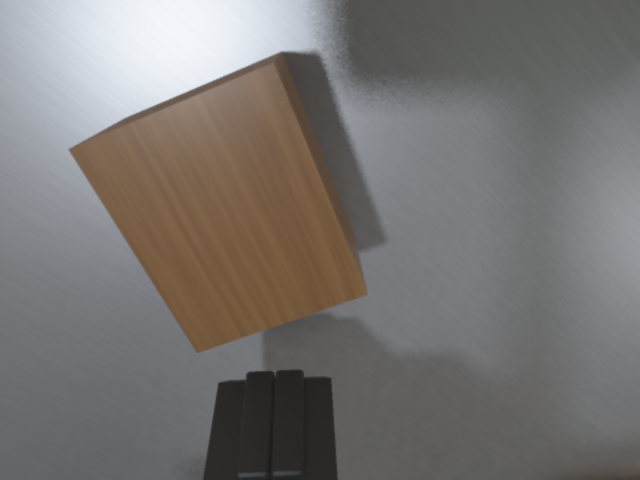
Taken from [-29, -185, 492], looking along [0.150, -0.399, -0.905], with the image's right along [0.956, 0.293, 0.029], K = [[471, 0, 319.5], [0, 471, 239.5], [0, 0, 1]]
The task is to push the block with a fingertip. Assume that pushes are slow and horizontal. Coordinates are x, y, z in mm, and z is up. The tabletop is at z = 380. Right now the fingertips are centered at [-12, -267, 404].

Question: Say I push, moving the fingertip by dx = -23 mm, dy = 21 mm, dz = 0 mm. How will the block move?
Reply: It slides, and turns clockwise by about 25° (seen from above).

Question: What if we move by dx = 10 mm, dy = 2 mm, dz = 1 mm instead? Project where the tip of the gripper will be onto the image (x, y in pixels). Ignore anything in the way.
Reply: [320, 404]
